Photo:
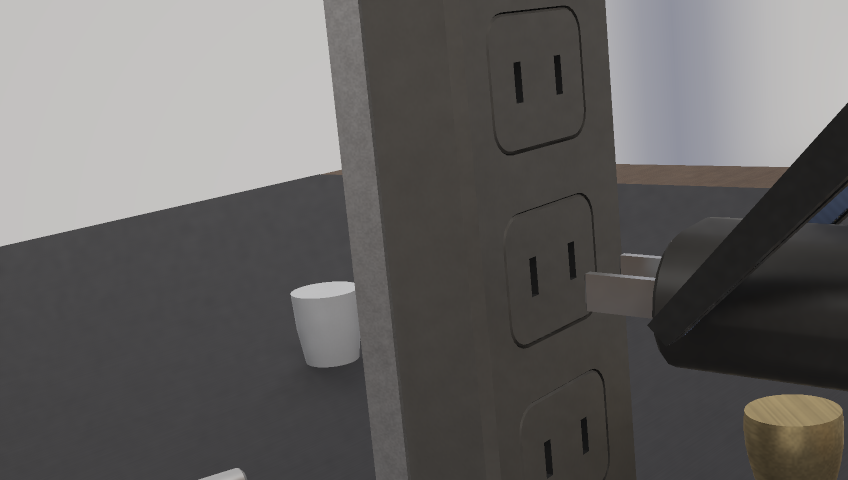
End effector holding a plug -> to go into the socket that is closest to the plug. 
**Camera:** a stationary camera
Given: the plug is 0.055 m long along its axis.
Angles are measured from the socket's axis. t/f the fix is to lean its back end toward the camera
true

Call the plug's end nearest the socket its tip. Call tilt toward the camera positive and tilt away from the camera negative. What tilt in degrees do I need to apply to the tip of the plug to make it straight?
-4°

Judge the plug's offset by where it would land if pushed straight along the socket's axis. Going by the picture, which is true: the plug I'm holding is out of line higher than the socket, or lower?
lower

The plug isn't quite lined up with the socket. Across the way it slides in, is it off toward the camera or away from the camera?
toward

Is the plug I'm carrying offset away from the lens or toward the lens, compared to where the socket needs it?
It's offset toward the lens.

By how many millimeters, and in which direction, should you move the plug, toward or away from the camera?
7 mm away from the camera
